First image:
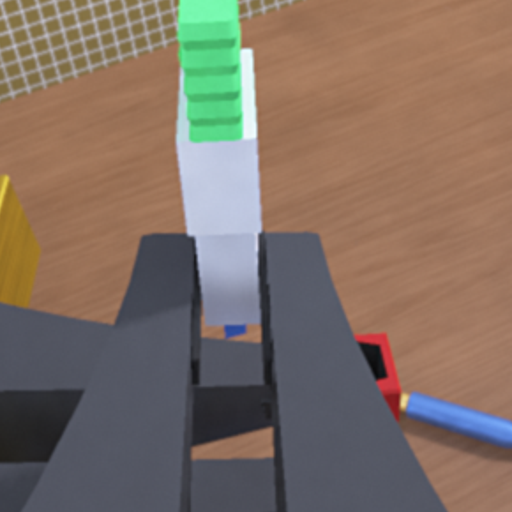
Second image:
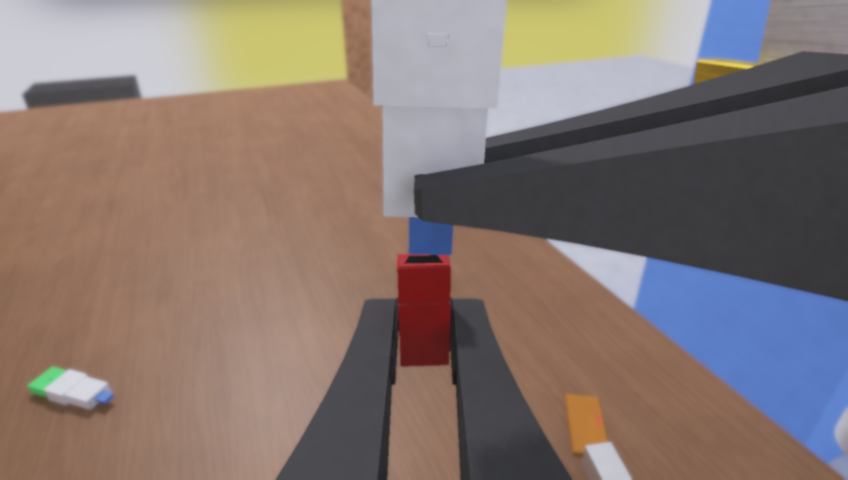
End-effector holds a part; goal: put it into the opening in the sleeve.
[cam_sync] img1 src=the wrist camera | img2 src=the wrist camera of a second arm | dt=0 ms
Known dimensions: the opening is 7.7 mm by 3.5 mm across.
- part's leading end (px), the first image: [235, 319]
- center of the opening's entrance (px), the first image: [371, 361]
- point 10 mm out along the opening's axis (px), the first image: [375, 310]
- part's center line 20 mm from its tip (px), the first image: [225, 203]
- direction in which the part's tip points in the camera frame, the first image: [0.07, 0.80, 0.60]
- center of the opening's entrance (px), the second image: [423, 259]
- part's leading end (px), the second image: [430, 250]
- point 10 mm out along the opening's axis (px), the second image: [423, 211]
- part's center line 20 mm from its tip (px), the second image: [434, 122]
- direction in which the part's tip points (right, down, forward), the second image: [-0.02, 0.90, 0.43]
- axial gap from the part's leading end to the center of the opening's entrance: 10 mm
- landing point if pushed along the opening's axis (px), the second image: [430, 308]
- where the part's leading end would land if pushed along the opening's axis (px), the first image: [238, 372]
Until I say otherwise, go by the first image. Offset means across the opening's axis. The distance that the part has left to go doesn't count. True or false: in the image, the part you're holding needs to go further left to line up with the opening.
False
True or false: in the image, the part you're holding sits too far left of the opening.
True
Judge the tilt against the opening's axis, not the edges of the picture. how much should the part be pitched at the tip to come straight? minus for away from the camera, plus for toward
+2°
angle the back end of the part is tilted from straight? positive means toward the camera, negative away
+2°
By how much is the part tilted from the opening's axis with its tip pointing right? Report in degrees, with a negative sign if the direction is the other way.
1
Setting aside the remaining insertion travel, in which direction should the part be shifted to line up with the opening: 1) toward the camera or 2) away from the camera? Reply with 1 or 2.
2
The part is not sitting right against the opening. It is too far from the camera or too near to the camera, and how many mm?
Too near to the camera, by 3 mm.
